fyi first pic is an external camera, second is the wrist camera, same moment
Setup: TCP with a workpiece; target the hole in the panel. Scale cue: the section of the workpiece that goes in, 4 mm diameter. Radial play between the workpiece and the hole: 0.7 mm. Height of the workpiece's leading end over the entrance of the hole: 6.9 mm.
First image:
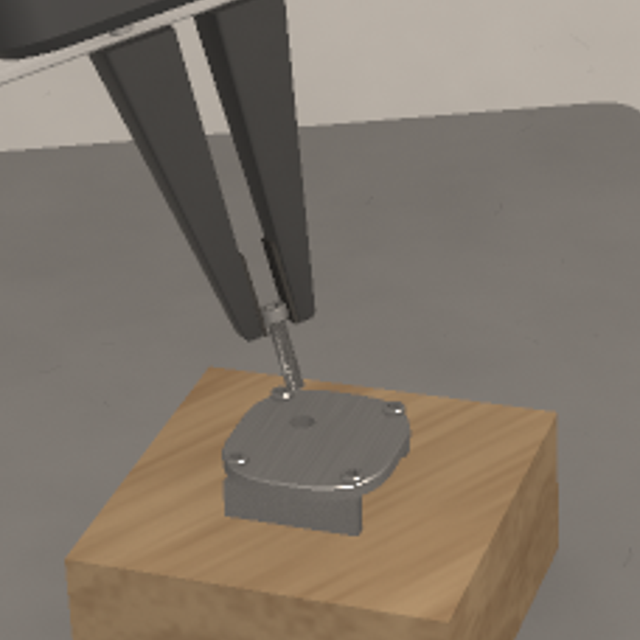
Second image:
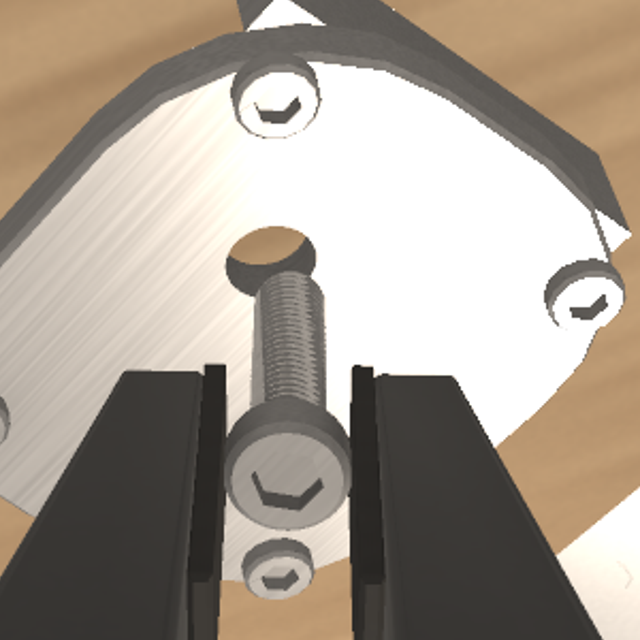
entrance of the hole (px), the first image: [302, 422]
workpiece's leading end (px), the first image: [296, 388]
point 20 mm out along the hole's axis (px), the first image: [298, 339]
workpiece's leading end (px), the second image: [289, 301]
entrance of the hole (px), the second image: [271, 262]
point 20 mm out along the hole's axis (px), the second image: [327, 504]
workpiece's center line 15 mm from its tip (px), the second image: [288, 438]
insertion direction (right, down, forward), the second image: [-0.15, -0.72, 0.67]
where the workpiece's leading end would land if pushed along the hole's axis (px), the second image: [271, 224]
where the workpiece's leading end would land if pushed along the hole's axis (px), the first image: [297, 416]
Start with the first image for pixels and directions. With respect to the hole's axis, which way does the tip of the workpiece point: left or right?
right
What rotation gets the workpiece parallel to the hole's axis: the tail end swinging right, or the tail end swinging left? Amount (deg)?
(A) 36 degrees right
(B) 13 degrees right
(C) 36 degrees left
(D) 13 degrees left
B
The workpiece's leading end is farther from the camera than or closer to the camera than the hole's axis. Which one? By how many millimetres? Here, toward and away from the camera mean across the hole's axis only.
farther, 2.7 mm
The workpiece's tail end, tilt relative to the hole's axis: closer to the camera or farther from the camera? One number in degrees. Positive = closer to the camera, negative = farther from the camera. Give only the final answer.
-10
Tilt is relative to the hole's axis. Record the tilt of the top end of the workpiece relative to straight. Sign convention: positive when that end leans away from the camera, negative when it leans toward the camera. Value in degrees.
10°
